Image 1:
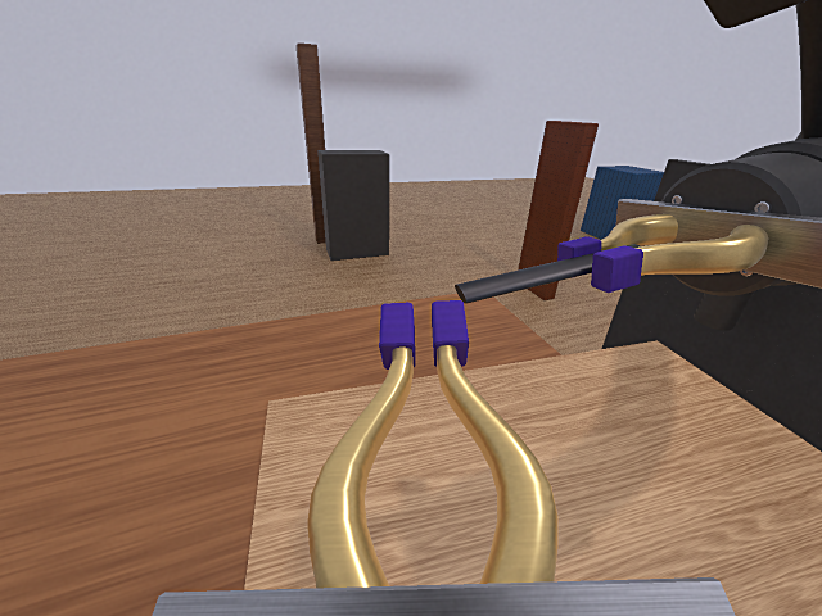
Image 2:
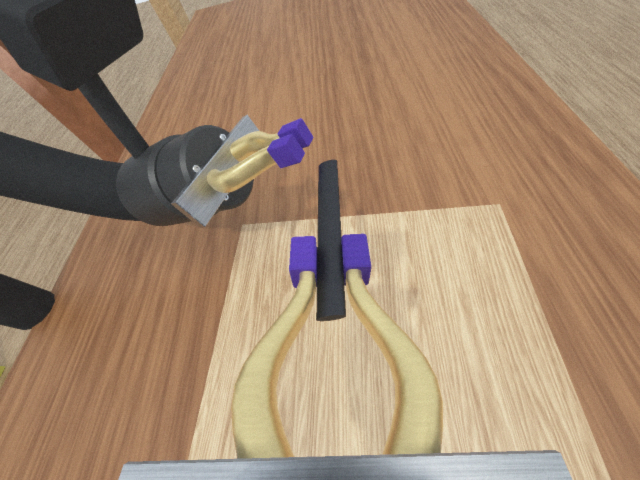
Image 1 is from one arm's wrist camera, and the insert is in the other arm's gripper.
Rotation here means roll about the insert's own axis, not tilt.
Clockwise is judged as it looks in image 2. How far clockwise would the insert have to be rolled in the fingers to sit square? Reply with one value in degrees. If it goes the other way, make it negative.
19
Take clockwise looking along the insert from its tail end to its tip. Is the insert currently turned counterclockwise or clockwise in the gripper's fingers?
counterclockwise
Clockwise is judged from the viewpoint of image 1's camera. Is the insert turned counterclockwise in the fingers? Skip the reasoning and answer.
no
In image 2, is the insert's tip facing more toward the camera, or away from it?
away
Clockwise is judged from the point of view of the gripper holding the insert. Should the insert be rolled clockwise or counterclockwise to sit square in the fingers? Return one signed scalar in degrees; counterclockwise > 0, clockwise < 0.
-19
